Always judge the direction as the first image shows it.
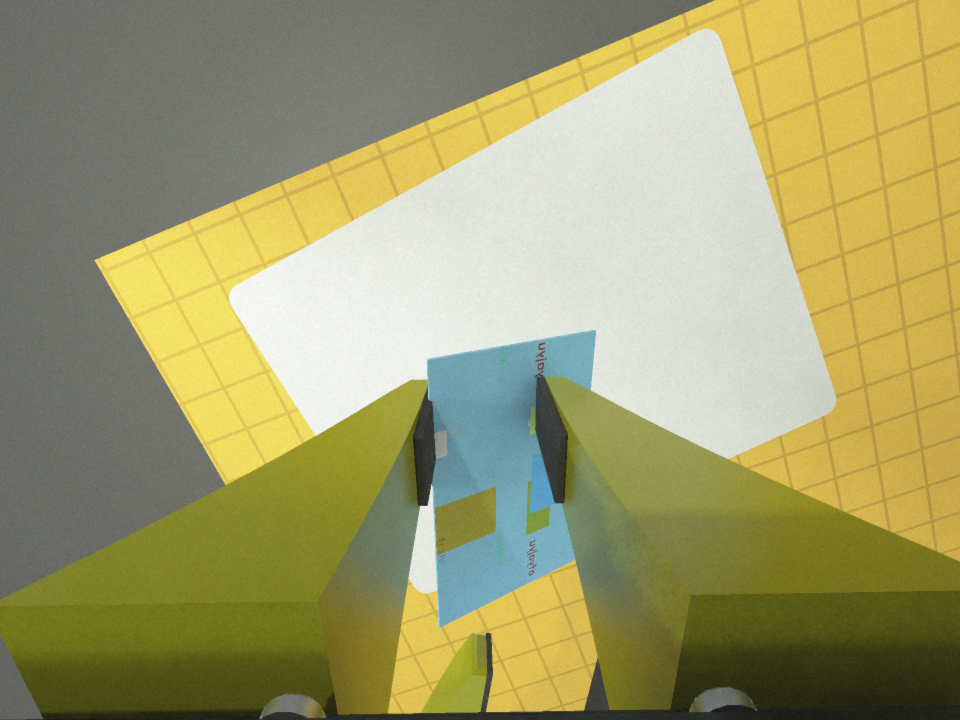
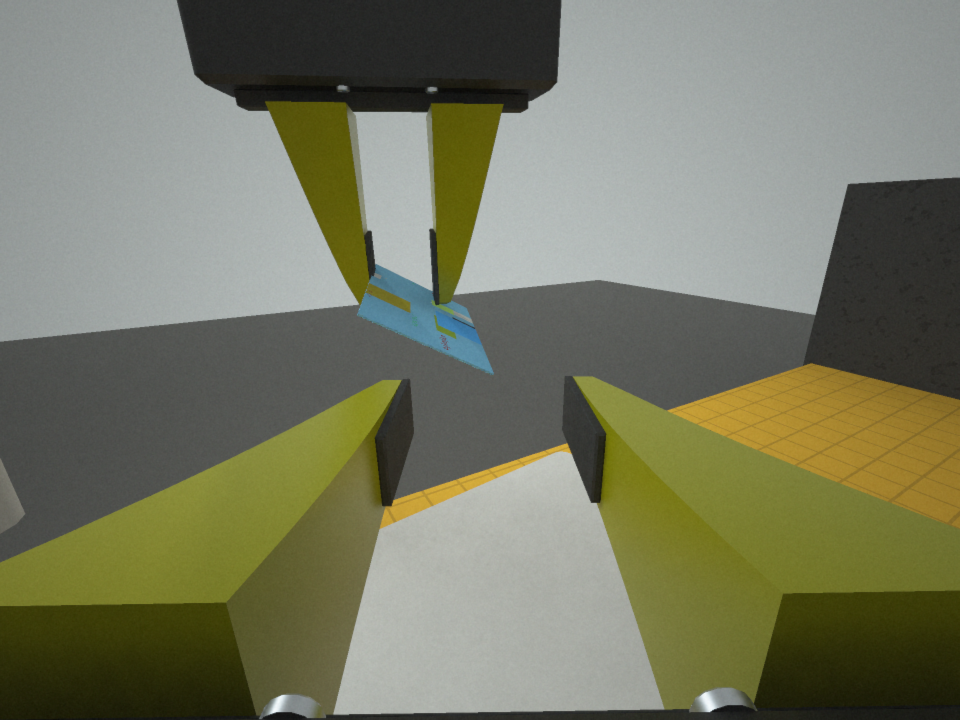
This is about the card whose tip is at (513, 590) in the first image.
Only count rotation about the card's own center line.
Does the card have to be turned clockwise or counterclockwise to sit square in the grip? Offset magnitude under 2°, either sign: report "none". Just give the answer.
clockwise

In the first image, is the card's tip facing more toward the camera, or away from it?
away
